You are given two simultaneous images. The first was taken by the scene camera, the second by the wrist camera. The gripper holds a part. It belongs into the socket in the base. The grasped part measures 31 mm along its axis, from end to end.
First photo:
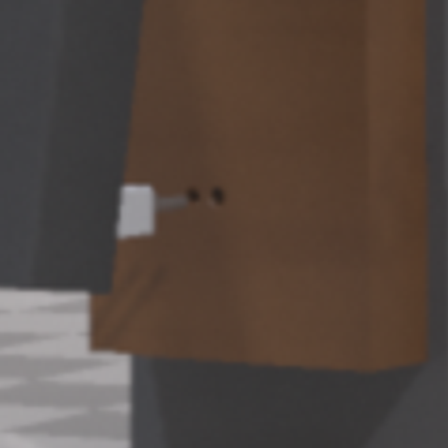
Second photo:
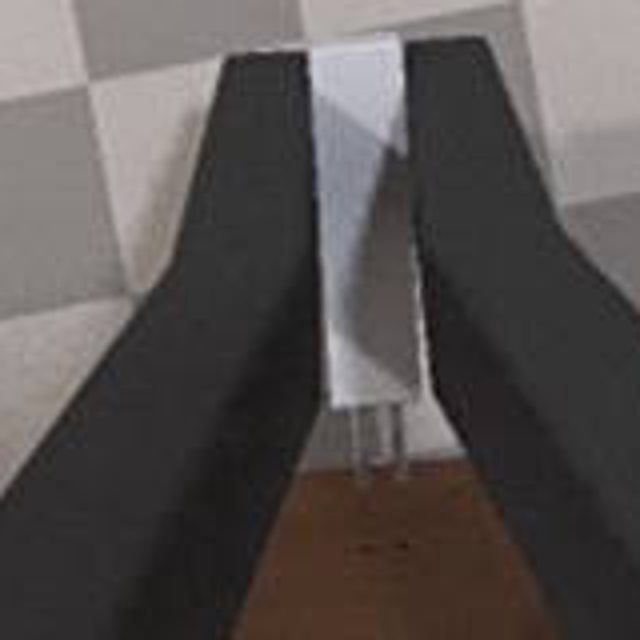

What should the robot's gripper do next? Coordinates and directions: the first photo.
It's lined up and straight, so push it straight in.
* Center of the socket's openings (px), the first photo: (203, 196)
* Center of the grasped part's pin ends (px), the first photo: (170, 201)
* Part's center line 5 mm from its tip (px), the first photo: (130, 207)
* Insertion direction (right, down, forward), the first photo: [0.70, -0.12, 0.71]
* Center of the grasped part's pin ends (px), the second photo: (382, 482)
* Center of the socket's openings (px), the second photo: (386, 545)
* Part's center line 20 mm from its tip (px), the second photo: (364, 194)
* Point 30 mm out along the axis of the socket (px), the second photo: (360, 112)
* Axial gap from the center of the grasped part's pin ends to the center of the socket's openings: 4.4 mm
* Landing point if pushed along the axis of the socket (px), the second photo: (386, 545)
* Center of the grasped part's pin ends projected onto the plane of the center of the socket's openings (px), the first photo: (203, 197)
